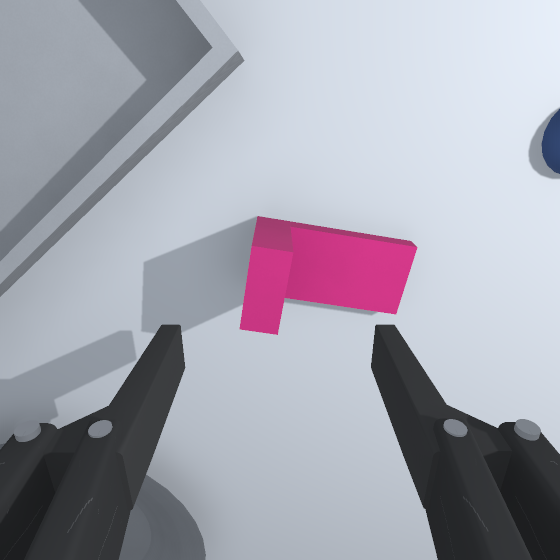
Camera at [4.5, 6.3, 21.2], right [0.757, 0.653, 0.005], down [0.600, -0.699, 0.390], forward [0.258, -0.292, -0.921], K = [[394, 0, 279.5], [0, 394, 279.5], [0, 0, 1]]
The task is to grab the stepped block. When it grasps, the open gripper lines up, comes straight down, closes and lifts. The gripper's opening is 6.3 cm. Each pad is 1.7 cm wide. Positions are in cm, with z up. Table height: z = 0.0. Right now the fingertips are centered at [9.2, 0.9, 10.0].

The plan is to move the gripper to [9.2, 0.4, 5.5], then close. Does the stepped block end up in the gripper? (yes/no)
no

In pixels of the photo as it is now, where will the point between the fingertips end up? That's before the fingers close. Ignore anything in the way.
[270, 297]
